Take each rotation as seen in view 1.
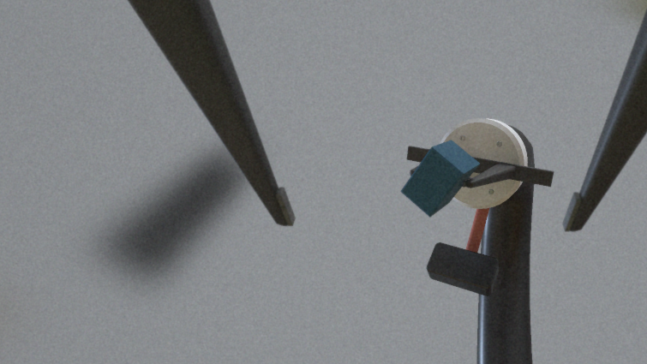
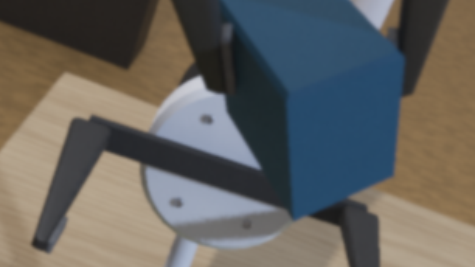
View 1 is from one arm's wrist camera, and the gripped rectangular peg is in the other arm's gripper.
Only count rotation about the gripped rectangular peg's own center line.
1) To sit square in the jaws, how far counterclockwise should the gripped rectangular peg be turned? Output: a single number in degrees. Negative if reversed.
+30

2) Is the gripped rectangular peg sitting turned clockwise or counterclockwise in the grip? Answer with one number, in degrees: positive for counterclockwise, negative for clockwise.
-30

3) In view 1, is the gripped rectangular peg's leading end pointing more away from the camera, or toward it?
Toward
